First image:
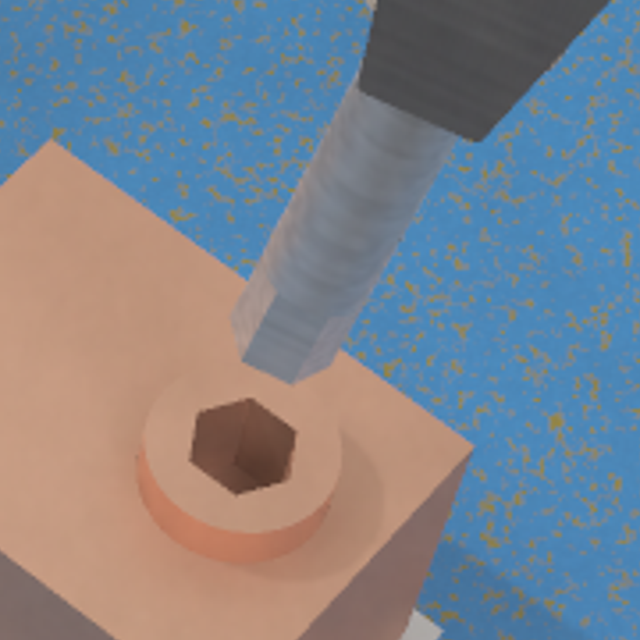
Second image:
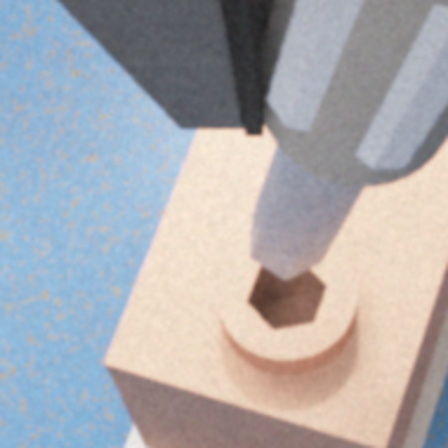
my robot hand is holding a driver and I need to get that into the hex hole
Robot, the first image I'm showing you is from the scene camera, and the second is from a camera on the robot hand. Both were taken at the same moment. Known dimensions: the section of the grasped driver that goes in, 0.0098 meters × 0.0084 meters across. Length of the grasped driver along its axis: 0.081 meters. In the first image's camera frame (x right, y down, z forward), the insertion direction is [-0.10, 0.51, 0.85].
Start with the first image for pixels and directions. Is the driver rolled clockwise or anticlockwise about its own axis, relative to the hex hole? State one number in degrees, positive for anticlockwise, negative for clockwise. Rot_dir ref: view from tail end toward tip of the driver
18

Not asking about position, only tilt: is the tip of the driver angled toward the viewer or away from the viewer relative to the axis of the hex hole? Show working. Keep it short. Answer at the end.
Tip at [277, 345]
30 mm back along its center line: [402, 114]
If it were straight, that would be at [333, 142]
The difference has a component of 50.6 px away from the viewer
At about 9.93 px/mm, that's 50.6 / 9.93 = 5.1 mm
Its tail end leans asin(5.1 / 30) = 10° that way, so its tip points toward the viewer
Answer: toward
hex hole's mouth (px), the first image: [243, 446]
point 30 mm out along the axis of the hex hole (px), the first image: [293, 260]
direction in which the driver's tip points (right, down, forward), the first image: [-0.29, 0.59, 0.75]
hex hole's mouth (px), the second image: [286, 294]
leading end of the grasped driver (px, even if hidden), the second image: [285, 241]
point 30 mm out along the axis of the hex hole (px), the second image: [274, 181]
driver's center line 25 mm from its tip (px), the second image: [321, 165]
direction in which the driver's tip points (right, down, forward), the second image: [-0.19, 0.16, 0.97]
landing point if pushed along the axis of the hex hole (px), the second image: [291, 297]
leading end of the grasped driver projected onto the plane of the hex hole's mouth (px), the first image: [250, 443]

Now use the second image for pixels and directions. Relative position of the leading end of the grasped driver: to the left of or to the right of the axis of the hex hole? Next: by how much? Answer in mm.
0.5 mm right

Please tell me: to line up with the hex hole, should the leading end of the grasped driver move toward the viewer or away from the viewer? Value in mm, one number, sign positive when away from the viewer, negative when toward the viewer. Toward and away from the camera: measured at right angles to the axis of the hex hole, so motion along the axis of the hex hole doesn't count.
0.6
